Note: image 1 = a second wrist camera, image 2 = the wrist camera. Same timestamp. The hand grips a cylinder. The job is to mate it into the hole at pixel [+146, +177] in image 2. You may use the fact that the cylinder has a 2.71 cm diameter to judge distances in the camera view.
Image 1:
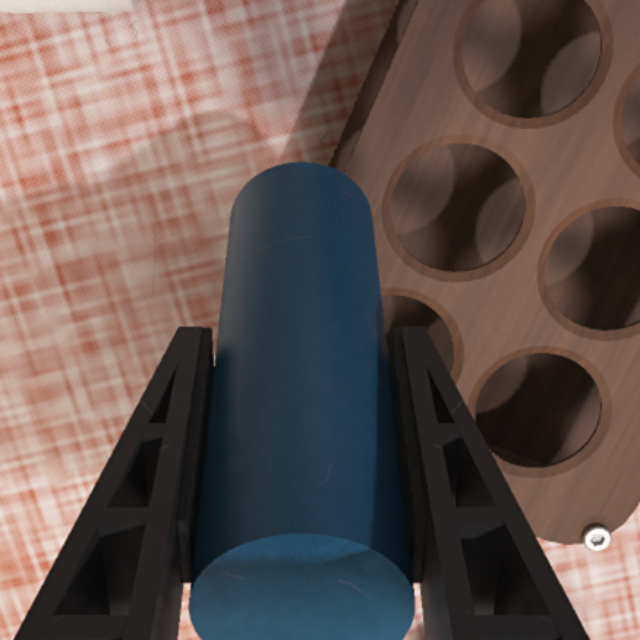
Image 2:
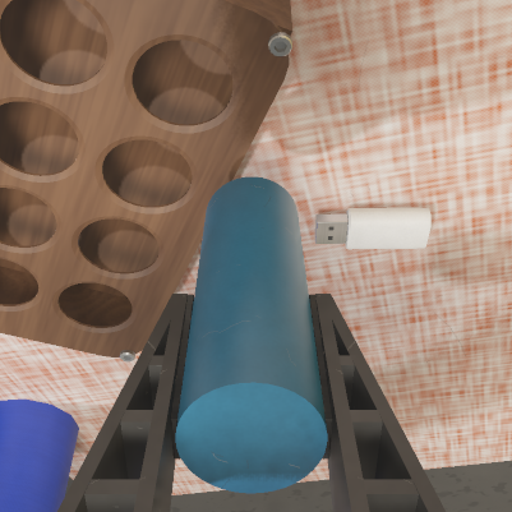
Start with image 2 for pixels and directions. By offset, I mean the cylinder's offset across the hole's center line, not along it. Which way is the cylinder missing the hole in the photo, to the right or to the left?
It's missing it to the right.

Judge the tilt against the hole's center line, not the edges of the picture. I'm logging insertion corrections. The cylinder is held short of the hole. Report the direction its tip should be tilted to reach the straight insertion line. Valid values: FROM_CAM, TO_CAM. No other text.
TO_CAM

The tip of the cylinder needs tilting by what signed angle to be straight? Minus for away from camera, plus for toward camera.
+16°
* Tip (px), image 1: (301, 223)
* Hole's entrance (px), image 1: (458, 209)
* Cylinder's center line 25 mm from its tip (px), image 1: (301, 305)
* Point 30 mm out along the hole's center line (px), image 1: (485, 257)
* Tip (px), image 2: (251, 218)
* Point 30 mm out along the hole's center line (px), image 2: (133, 248)
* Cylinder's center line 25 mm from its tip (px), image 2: (251, 264)
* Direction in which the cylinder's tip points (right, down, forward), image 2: [0.00, -0.45, 0.89]
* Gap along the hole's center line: 16.0 mm
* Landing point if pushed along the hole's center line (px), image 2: (252, 182)
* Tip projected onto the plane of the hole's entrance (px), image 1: (300, 200)

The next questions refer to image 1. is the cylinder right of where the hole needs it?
no

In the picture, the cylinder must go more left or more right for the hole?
More right

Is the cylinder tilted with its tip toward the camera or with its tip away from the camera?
It's tilted 16° with its tip toward the camera.
